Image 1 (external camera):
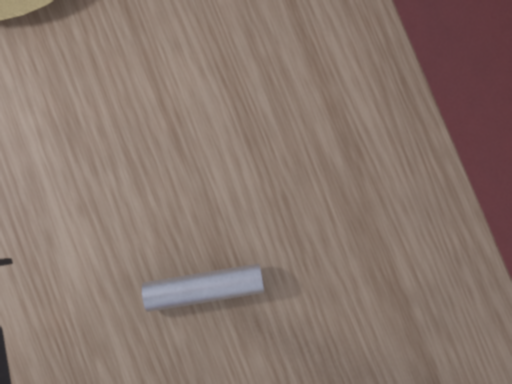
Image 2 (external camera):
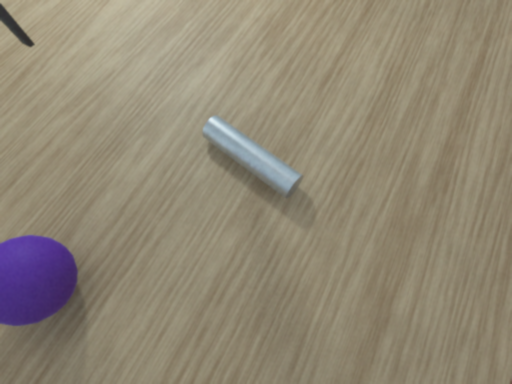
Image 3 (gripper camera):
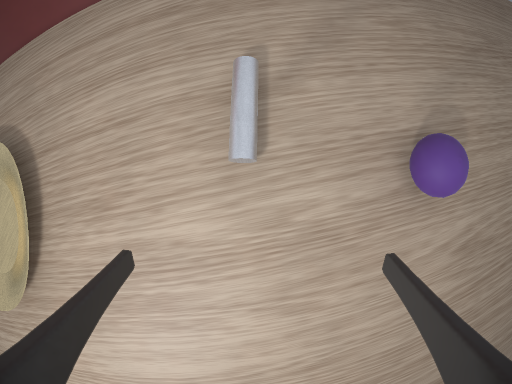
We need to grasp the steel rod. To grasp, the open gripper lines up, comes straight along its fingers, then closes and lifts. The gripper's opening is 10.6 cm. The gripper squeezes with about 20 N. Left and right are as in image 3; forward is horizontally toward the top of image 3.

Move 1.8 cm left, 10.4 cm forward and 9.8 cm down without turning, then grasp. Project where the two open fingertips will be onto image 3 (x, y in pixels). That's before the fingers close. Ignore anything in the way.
[175, 108] and [301, 107]

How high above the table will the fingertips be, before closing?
1.1 cm

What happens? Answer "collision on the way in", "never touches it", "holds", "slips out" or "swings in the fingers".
holds

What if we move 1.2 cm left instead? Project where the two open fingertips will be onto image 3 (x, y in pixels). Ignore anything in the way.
[111, 256] and [359, 264]

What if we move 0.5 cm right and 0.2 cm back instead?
[143, 264] and [392, 265]

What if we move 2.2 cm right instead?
[180, 262] and [423, 257]

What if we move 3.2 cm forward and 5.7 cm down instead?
[174, 191] and [342, 193]

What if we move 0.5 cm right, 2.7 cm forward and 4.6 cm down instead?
[176, 198] and [355, 200]

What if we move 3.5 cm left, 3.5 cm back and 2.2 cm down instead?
[104, 304] and [294, 321]

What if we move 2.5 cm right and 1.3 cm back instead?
[188, 292] and [425, 283]
